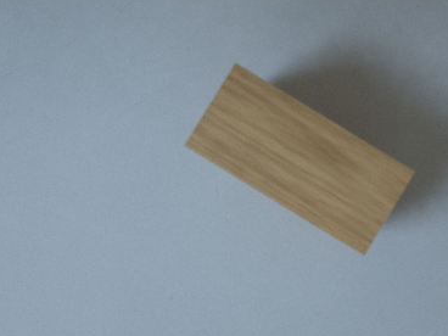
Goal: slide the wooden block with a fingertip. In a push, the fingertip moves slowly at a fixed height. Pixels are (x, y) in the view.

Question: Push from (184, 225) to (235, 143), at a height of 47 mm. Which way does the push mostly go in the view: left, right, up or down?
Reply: up

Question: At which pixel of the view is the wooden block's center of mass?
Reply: (299, 161)

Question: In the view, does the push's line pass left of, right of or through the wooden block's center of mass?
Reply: Left of it

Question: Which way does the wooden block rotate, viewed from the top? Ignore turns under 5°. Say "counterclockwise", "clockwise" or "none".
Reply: clockwise
